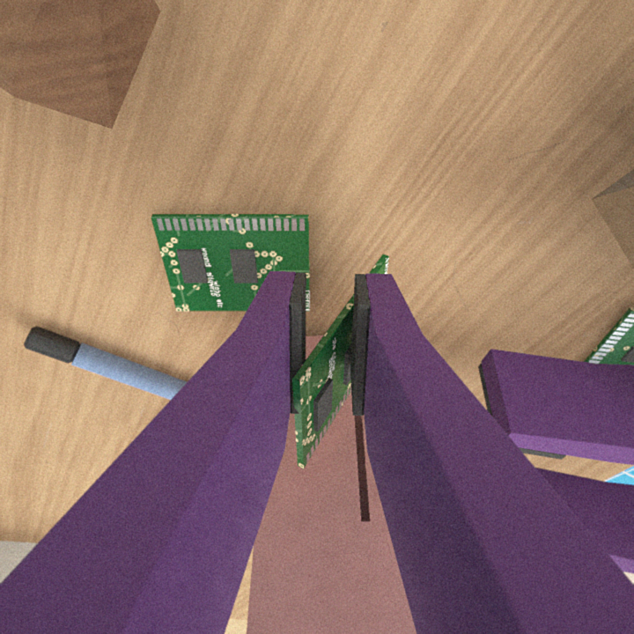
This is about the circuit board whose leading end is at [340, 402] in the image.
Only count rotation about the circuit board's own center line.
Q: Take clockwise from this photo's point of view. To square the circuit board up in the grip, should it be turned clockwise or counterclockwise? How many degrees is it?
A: counterclockwise, 27°
